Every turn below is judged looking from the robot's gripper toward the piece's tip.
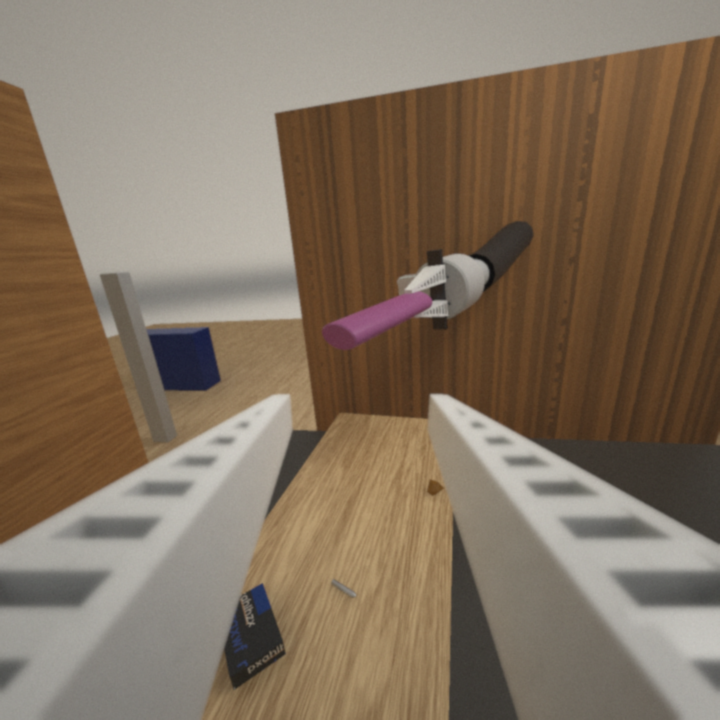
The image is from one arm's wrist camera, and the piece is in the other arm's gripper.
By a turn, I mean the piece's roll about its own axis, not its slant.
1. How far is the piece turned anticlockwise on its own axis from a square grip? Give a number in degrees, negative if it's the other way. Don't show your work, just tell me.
10
